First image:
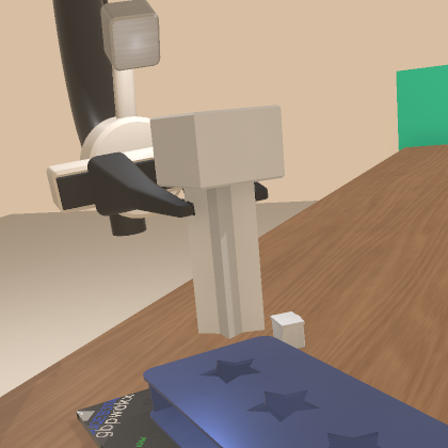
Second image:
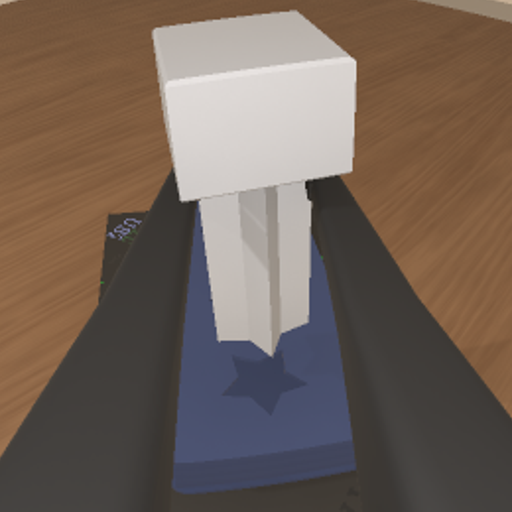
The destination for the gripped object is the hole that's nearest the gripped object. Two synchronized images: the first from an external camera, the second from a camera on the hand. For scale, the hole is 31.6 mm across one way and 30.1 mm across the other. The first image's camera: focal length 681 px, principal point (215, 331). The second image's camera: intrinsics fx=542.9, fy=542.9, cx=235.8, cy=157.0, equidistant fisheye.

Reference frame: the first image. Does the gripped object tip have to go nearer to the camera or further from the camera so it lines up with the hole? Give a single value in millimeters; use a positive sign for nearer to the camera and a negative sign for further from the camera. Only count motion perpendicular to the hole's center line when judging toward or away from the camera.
-6.4
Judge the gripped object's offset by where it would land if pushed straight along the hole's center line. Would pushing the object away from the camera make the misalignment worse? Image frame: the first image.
No
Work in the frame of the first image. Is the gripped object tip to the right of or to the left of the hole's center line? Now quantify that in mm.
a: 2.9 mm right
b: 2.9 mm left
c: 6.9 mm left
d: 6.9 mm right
a
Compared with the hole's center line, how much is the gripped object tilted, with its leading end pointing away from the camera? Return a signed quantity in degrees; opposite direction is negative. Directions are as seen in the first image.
-2.4
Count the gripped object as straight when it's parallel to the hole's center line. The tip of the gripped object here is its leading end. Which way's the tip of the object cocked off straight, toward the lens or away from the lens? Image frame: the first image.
Toward
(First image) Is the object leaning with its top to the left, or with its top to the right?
Top to the right
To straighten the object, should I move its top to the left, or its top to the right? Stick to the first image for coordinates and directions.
Top to the left
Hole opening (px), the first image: (231, 369)
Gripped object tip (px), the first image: (232, 328)
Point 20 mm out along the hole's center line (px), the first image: (226, 332)
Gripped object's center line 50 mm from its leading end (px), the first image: (223, 223)
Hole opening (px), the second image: (263, 379)
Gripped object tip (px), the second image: (260, 321)
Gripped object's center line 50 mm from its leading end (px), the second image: (253, 203)
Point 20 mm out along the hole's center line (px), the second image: (263, 343)
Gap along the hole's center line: 23.8 mm
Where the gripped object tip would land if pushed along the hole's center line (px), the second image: (260, 364)
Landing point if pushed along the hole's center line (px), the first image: (238, 374)
